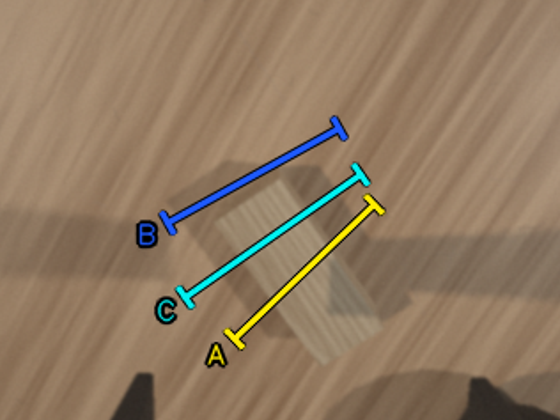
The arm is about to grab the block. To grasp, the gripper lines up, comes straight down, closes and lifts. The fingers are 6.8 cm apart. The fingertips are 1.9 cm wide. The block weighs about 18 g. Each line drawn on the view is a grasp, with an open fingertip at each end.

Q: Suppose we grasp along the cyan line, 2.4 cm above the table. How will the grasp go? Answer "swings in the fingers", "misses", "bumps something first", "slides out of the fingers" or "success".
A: misses
